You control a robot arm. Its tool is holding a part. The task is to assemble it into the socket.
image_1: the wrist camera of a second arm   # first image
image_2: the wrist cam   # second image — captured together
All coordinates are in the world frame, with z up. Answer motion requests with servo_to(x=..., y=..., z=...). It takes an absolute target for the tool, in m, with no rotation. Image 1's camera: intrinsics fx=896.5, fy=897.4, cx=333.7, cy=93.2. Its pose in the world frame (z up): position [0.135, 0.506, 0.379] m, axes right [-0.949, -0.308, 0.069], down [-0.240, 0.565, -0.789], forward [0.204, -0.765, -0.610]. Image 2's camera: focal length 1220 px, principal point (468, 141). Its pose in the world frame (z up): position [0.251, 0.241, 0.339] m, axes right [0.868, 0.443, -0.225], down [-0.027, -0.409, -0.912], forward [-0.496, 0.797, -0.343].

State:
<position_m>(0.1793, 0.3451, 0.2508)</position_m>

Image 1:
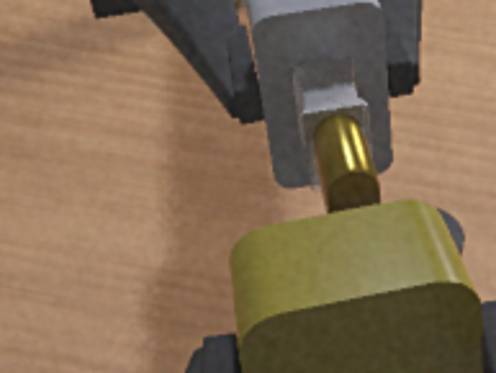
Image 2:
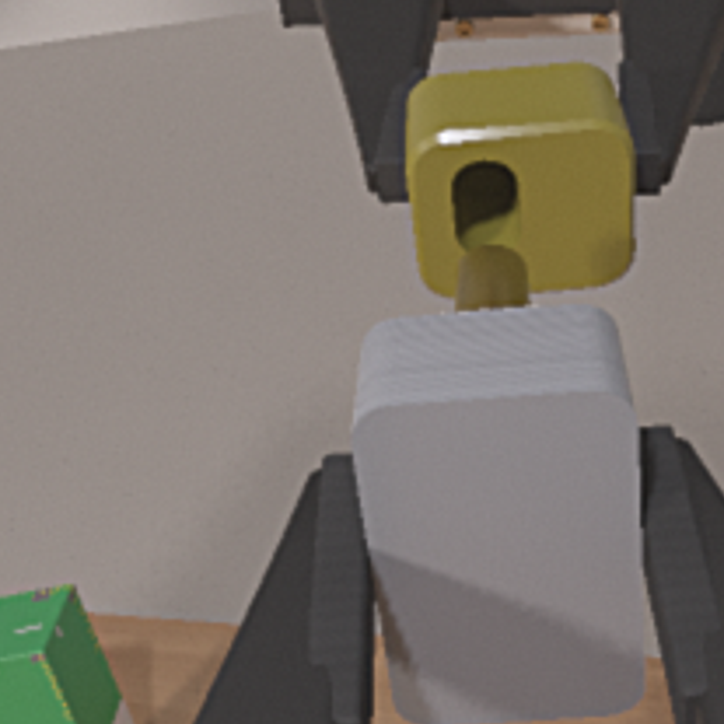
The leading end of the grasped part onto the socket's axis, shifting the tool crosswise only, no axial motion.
servo_to(x=0.1799, y=0.3451, z=0.2526)
